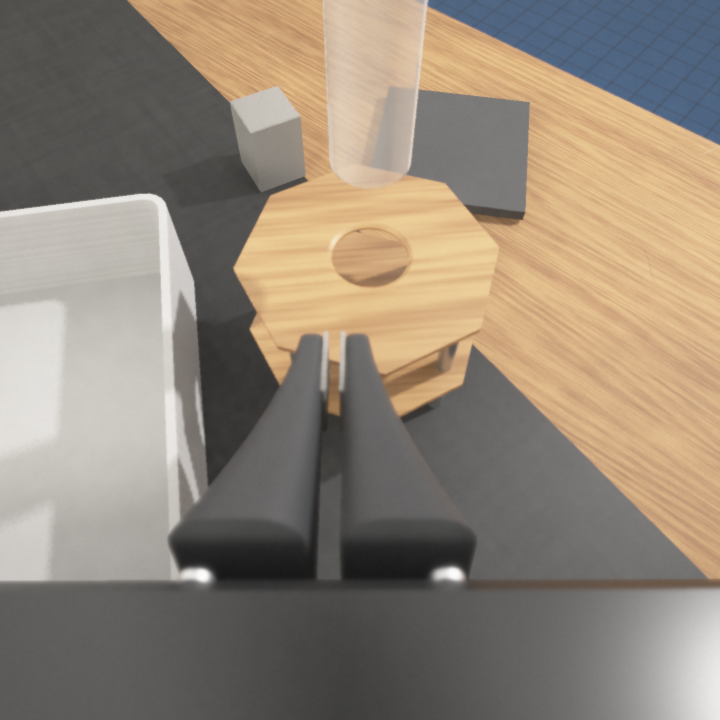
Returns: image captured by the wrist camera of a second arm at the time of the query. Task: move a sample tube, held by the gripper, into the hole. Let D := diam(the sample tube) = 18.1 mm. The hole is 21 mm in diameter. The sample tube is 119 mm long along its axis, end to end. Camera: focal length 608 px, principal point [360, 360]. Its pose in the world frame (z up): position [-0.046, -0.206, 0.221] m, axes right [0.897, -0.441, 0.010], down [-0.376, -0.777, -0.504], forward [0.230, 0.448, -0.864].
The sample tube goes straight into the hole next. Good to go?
Yes. It's lined up and straight, so guide it straight in.
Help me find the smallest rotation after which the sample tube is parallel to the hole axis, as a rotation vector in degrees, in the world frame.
[0, 0, 0]
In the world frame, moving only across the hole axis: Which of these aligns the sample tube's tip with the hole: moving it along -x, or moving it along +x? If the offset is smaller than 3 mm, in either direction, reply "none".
none
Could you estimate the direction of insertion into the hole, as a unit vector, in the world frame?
[0.00, 0.00, -1.00]
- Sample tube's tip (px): [370, 162]
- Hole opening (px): [370, 254]
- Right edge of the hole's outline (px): [408, 255]
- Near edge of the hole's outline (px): [369, 285]
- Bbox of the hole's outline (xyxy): [331, 225, 408, 285]
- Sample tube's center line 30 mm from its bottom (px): [374, 33]
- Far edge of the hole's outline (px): [371, 225]
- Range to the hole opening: 16.7 cm
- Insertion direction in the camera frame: [-0.01, 0.50, 0.86]
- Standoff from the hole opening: 31.7 mm
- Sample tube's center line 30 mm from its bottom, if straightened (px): [374, 33]
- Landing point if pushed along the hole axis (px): [367, 254]
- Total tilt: 0 degrees
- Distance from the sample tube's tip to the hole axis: 0.8 mm
